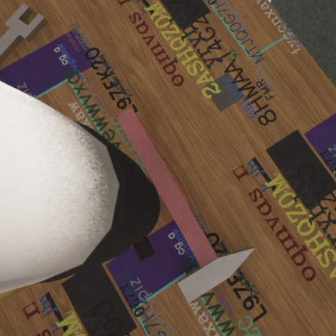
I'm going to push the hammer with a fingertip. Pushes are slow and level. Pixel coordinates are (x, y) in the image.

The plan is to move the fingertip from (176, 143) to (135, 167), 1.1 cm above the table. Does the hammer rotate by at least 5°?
Yes.
